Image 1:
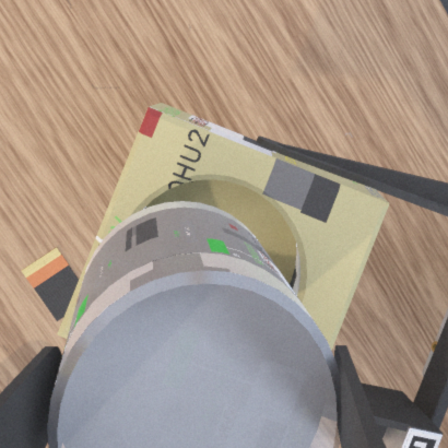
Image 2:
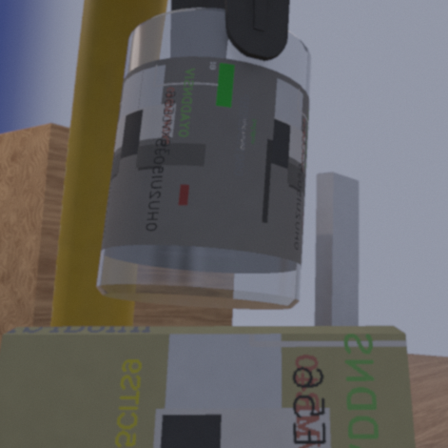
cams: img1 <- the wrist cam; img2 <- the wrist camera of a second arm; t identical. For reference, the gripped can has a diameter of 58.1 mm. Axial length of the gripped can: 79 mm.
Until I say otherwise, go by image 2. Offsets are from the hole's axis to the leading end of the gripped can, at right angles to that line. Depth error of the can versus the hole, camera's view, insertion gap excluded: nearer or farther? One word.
farther
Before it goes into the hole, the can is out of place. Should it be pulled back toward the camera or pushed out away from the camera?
Pulled back
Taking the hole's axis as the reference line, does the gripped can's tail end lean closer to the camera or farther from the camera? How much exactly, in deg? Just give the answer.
closer, 9 degrees
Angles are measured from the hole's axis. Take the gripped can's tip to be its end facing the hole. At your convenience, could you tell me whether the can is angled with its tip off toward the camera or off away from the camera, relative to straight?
Away
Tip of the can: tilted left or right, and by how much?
Left by 3°
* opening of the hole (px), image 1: x=209, y=272
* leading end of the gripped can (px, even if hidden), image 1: x=178, y=296
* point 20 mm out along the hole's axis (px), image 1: x=204, y=291
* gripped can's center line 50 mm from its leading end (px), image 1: x=190, y=363
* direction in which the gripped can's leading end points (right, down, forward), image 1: [-0.15, 0.02, 0.99]
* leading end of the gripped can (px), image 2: x=199, y=302
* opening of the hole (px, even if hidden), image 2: x=214, y=357
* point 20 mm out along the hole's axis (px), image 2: x=217, y=284
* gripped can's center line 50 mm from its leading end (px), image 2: x=213, y=137
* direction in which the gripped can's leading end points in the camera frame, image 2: [-0.06, 0.97, -0.25]
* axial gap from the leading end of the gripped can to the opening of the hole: 16.5 mm
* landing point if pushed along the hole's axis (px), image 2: x=196, y=361
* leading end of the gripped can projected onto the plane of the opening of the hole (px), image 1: x=184, y=280
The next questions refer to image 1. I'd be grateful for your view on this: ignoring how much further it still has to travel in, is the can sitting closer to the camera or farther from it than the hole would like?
farther
